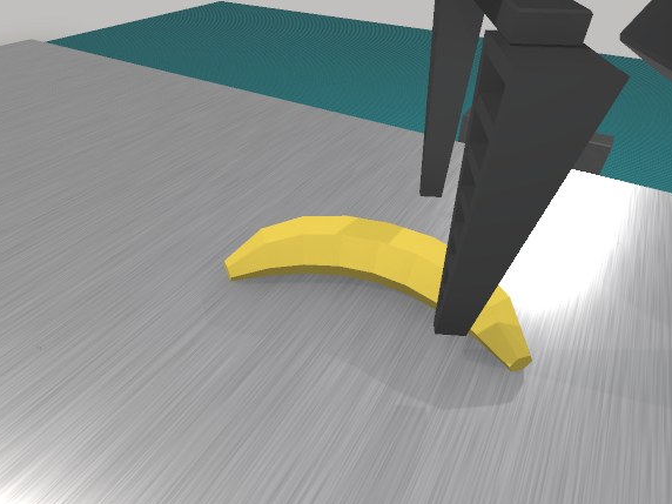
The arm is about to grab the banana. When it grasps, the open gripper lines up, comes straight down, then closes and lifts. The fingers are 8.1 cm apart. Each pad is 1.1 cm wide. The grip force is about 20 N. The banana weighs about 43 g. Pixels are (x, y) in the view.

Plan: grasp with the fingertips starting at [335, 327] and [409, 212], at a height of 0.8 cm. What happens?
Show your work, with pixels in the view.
Way in: clear.
The fingers overlap it by 1.5 cm from their tips.
Width at the pads: 2.7 cm
Once gripped, the pads press on it about 5° from head-on.
Weight: about 43 g
Center of mass: [377, 264], 0.7 cm horizontally from the middle of where it's gripped
The pads can hold that.
Answer: It's held firmly, and lifts cleanly.
